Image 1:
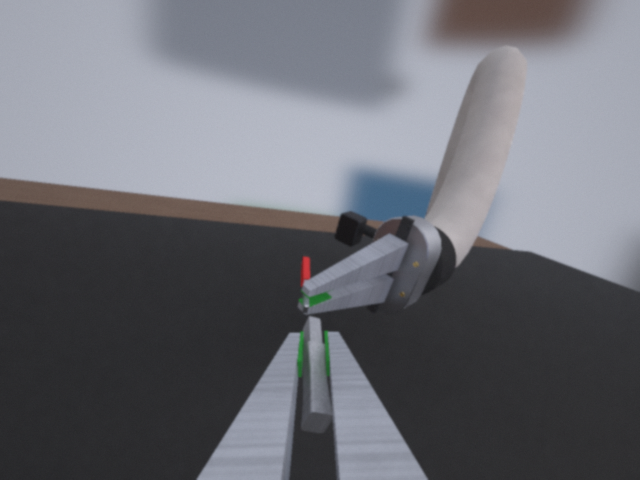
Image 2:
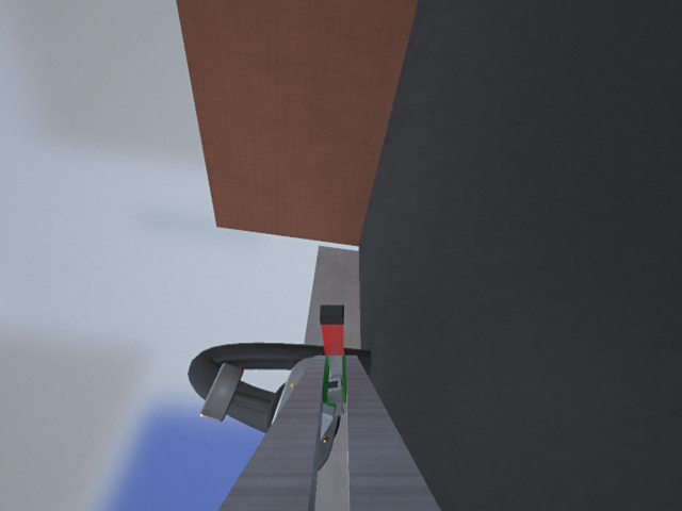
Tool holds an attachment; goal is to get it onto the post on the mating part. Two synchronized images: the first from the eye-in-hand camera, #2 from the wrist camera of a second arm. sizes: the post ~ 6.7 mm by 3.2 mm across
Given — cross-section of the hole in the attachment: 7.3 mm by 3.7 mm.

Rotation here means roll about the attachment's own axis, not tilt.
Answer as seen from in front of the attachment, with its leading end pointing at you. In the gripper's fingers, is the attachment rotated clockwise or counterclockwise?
counterclockwise
